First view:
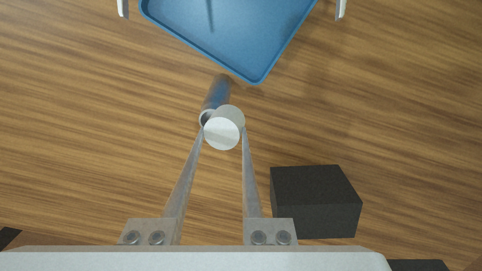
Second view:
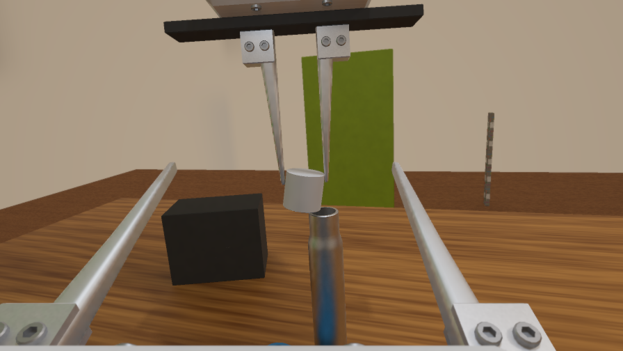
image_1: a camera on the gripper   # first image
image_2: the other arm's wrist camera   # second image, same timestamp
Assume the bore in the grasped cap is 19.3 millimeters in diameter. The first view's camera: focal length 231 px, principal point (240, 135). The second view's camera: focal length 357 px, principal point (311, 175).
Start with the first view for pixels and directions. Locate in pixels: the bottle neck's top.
(211, 121)
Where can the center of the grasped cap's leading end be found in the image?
(229, 119)
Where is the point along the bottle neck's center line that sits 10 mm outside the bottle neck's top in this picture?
(209, 127)
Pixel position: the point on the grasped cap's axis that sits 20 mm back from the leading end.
(221, 133)
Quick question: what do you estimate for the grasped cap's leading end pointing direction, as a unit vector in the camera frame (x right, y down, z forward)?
[0.18, -0.47, 0.87]
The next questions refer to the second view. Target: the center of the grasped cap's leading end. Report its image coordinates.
(301, 206)
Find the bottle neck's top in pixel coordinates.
(323, 211)
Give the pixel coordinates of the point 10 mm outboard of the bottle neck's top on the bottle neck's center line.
(322, 194)
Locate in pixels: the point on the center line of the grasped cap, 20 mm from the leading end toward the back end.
(305, 173)
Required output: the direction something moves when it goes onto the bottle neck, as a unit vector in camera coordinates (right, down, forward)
[0.06, 0.97, 0.23]
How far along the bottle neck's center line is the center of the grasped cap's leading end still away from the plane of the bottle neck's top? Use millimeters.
4.4 mm
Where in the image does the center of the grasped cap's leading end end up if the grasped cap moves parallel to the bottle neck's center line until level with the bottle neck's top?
(302, 214)
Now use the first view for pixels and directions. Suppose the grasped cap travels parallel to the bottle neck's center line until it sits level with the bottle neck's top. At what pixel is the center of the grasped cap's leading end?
(229, 117)
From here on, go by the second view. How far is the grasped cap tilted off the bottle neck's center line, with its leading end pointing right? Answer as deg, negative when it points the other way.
-10
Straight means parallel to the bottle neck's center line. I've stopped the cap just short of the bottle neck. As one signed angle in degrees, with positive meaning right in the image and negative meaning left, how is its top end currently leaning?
10°
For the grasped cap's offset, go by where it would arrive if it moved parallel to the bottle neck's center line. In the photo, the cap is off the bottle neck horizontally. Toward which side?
The left side
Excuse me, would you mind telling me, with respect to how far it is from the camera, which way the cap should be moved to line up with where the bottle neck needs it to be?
Farther from the camera
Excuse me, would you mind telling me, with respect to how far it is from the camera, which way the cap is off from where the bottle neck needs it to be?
Too near the camera
